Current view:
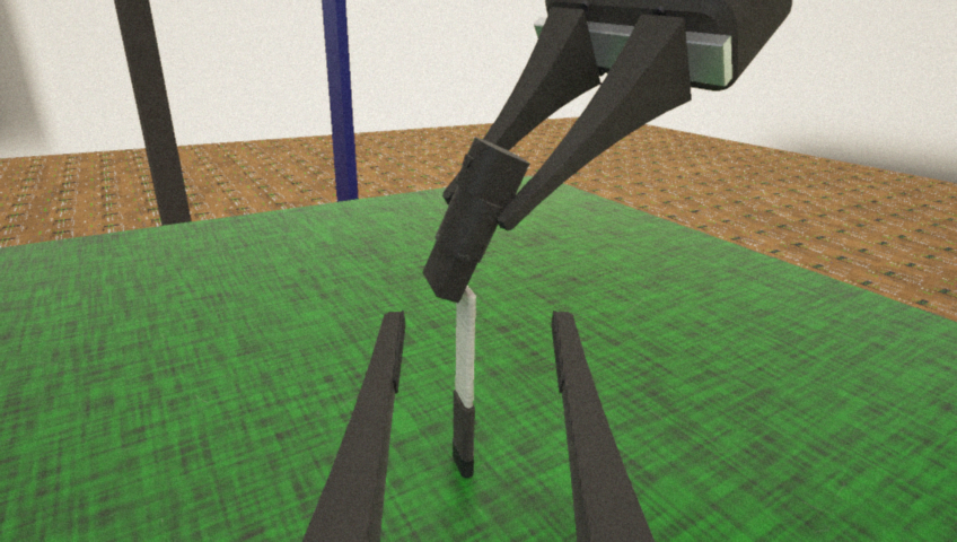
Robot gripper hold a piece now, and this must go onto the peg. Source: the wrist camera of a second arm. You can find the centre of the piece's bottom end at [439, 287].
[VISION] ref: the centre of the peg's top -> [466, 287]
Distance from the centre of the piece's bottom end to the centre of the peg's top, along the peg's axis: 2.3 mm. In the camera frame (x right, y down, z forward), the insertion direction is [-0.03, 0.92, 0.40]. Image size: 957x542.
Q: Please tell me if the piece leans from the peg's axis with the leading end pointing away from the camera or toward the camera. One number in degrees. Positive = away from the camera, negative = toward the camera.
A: -5

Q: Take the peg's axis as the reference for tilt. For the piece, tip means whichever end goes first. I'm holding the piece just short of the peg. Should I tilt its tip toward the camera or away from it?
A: Away from the camera.

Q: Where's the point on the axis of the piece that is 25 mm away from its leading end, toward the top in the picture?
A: [466, 228]

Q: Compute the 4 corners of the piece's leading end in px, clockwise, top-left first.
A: [421, 272], [443, 278], [459, 303], [436, 297]

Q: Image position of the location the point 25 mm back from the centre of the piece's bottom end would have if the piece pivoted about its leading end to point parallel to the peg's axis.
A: [439, 224]

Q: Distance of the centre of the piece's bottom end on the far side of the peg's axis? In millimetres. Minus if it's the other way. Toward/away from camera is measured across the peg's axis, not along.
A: -5

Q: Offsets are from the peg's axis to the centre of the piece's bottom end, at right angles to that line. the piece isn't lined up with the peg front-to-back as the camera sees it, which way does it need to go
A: back, away from the camera

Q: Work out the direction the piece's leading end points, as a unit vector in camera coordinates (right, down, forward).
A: [-0.41, 0.87, 0.27]

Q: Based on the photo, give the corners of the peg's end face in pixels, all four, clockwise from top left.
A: [458, 281], [462, 280], [474, 294], [469, 295]

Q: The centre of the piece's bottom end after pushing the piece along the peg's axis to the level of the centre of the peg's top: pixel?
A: [439, 292]

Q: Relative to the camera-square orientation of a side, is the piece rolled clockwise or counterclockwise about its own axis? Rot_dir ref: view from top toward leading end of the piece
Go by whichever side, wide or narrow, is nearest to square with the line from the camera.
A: counterclockwise

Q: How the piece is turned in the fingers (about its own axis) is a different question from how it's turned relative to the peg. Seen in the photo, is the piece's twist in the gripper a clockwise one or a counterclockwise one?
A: It's a clockwise twist.

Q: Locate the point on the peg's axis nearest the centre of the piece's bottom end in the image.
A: [466, 282]

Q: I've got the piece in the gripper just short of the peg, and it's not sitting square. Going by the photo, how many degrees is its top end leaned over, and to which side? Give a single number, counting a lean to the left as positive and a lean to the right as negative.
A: -23°

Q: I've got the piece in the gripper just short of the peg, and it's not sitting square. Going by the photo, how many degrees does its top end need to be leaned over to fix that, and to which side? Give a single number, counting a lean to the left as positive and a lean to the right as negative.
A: 23°
